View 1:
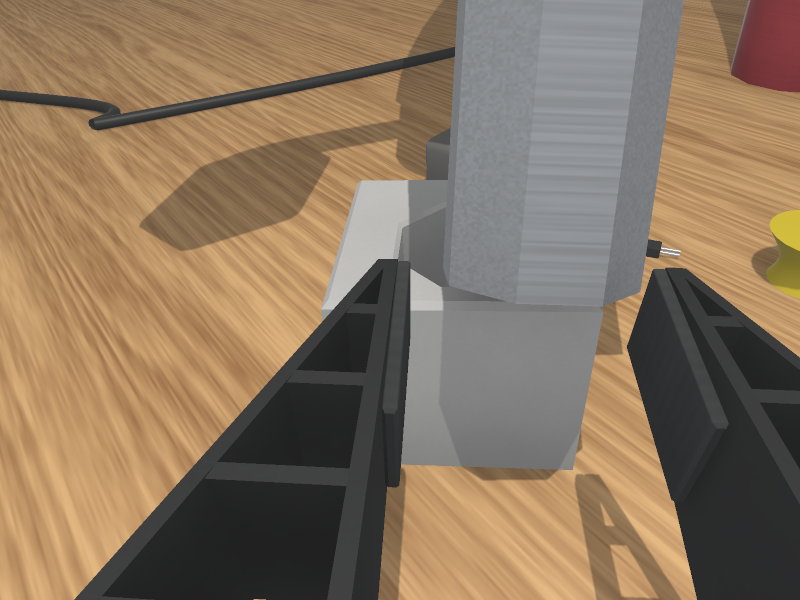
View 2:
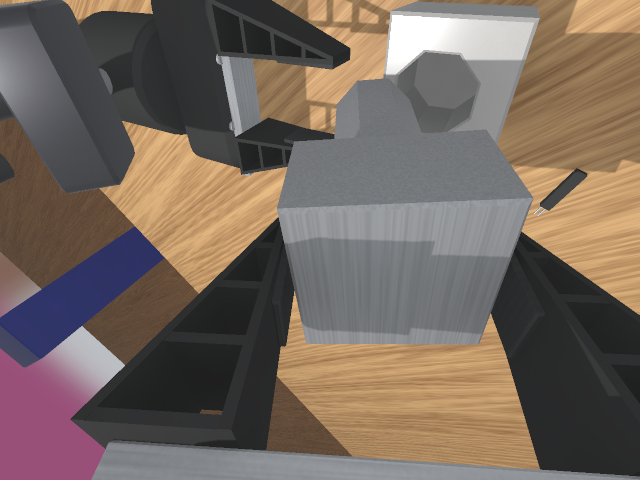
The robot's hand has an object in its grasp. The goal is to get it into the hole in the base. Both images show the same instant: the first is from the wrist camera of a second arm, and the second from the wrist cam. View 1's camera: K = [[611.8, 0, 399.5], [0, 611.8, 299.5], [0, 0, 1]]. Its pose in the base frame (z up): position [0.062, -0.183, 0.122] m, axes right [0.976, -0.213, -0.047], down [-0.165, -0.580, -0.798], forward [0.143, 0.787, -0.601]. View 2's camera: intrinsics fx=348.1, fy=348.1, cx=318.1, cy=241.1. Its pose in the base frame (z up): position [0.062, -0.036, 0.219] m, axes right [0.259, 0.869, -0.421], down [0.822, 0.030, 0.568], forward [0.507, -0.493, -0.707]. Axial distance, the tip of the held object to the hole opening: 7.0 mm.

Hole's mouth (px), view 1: [475, 239]
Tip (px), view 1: [536, 279]
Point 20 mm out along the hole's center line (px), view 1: [478, 156]
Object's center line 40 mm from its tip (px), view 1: [559, 46]
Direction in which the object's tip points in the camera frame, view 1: [-0.03, 0.96, 0.28]
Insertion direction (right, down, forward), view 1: [0.05, 0.80, 0.60]
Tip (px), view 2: [372, 116]
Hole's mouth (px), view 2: [433, 96]
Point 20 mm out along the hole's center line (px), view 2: [424, 110]
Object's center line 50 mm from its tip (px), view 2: [379, 169]
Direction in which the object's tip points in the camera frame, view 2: [0.06, -0.66, 0.74]
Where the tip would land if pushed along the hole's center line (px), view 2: [376, 111]
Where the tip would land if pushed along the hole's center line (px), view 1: [532, 309]

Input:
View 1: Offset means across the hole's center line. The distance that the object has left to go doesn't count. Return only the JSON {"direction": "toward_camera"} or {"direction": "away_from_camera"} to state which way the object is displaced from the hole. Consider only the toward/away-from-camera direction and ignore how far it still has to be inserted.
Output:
{"direction": "toward_camera"}

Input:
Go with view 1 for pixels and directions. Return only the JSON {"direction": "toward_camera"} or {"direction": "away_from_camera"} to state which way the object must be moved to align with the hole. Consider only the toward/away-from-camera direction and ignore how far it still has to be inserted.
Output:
{"direction": "away_from_camera"}

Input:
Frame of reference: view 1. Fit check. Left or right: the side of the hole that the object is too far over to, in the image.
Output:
Right

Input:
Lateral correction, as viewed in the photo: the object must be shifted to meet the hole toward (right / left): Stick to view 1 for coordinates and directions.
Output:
Left

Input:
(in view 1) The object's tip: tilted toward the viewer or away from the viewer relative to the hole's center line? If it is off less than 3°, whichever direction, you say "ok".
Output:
Toward

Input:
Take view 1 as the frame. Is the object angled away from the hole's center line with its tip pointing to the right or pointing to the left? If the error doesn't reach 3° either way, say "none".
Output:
none

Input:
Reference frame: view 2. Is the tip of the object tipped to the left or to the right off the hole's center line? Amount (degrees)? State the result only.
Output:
Left, 21°

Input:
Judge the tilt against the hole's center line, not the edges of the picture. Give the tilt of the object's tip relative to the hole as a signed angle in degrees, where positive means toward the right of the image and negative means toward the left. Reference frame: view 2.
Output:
-21°
